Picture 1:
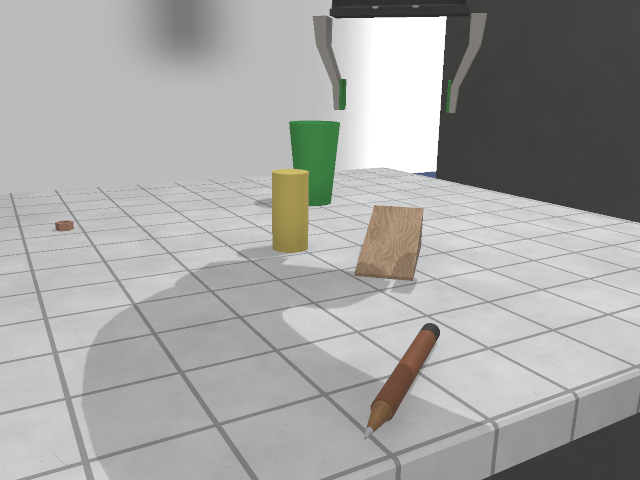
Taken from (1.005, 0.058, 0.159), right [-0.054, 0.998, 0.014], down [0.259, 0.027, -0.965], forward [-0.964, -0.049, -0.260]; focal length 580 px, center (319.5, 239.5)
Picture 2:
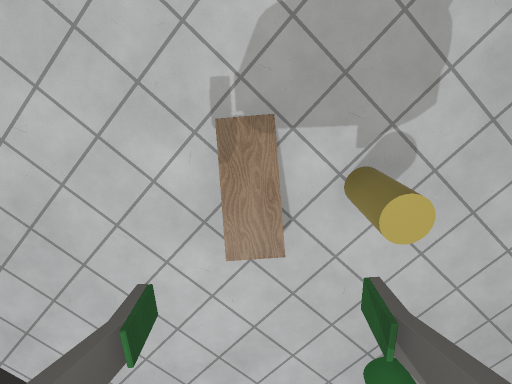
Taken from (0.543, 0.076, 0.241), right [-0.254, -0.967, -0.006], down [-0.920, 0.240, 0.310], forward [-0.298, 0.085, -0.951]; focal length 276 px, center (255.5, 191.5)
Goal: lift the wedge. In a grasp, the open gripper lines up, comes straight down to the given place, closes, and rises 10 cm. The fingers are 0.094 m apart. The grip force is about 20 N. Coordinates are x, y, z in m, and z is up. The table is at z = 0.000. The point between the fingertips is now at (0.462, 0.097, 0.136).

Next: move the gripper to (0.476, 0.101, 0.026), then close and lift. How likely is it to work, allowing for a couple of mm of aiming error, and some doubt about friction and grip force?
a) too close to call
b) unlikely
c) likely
a

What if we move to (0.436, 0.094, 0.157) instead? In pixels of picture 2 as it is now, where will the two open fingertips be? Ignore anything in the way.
(167, 381) and (396, 376)

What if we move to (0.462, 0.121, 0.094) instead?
(143, 260) and (297, 255)

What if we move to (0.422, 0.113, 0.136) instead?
(154, 369) and (340, 364)

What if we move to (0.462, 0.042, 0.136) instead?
(270, 274) and (486, 267)
